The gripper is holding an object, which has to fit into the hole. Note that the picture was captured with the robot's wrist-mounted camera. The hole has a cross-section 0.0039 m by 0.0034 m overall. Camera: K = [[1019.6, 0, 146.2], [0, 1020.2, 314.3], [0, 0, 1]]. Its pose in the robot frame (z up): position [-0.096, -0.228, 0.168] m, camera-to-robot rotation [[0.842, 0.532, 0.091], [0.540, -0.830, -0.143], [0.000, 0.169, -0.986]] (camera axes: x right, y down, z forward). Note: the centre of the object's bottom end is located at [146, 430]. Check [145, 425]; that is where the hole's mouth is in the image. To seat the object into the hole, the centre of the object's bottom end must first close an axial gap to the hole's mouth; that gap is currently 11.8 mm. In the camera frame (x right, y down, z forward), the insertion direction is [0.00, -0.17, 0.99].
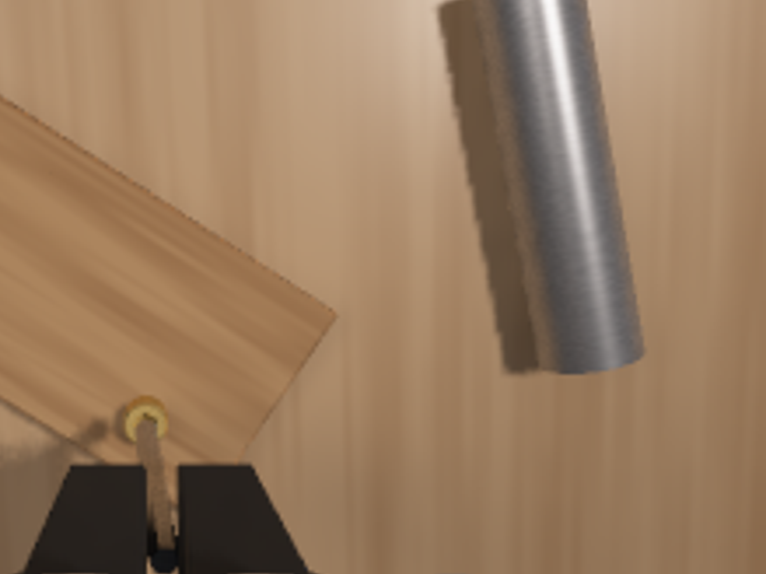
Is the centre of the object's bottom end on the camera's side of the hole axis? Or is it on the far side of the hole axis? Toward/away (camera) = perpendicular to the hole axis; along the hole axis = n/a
Camera's side
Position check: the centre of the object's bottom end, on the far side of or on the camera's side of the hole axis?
Camera's side
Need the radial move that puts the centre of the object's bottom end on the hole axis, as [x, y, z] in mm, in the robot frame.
[1.4, -2.3, 0.0]
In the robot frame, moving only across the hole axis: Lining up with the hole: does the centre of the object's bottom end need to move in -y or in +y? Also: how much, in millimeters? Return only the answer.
2.3 mm -y
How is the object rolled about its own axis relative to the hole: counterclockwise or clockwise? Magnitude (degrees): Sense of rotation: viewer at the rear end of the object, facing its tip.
Unclear from this view: probably between 9° counterclockwise and 48° counterclockwise. A closer look or another angle would help.
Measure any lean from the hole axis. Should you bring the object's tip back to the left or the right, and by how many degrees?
The right, 2°
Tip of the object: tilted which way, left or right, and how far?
2° to the left
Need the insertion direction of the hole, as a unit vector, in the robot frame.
[0.00, 0.00, -1.00]
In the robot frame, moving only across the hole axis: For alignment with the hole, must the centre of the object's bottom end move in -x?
No
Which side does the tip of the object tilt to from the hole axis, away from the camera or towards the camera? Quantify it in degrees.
1° towards
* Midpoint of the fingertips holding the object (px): [161, 523]
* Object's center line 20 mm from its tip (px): [152, 478]
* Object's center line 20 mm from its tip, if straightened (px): [145, 474]
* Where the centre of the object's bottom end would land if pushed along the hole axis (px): [146, 409]
